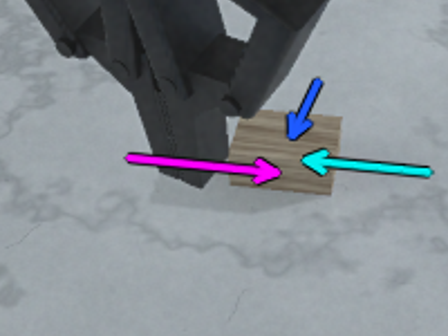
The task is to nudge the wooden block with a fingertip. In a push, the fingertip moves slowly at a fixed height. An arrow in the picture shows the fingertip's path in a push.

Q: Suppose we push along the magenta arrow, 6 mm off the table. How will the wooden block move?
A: It slides, and turns counterclockwise by about 45° (seen from above).

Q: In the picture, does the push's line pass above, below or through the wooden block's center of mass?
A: Below it

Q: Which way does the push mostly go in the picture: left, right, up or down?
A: right
